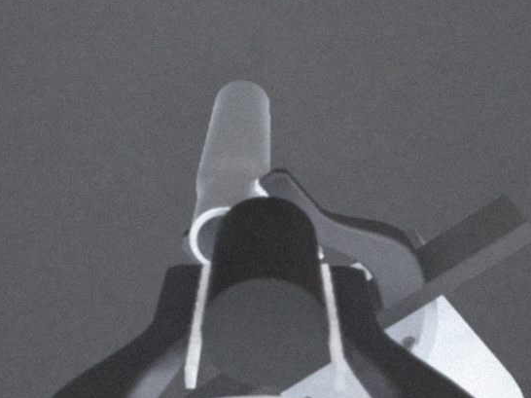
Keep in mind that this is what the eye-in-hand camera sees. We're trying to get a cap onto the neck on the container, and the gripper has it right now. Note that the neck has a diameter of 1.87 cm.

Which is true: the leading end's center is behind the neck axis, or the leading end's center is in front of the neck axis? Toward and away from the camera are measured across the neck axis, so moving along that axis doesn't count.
In front
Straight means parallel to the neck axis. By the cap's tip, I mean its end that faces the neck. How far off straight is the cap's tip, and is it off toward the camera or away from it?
2°, away from the camera
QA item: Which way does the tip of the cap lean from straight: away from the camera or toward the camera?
The tip leans 2° away from the camera.
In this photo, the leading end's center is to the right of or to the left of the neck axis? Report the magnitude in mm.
Right, 9.5 mm
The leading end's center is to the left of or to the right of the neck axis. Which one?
Right
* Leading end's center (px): (265, 240)
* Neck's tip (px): (226, 241)
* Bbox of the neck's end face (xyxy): [189, 208, 264, 272]
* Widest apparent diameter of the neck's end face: 75 px
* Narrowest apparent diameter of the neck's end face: 64 px
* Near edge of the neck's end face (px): (228, 208)
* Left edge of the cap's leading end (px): (215, 237)
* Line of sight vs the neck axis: 36 degrees
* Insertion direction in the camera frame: [0.01, -0.30, 0.95]
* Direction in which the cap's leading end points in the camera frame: [0.01, -0.26, 0.96]
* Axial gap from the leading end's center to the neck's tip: 5.8 mm
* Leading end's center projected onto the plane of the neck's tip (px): (266, 226)
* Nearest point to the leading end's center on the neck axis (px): (225, 256)
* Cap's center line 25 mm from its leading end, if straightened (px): (265, 319)
